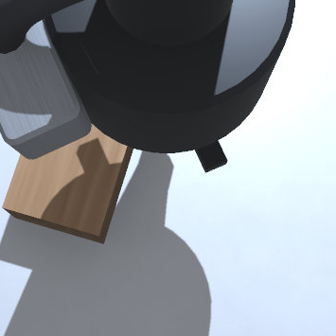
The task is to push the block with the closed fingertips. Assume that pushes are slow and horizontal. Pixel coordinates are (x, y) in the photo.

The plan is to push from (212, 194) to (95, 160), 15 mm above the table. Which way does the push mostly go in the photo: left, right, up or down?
left

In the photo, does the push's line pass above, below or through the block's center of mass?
Above it

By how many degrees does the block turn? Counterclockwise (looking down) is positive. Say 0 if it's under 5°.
22
